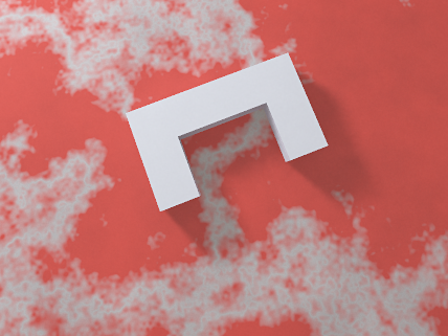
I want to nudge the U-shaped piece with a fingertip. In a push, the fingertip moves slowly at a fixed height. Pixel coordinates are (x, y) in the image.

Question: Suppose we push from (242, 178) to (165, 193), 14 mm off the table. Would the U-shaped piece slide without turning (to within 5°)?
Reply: No
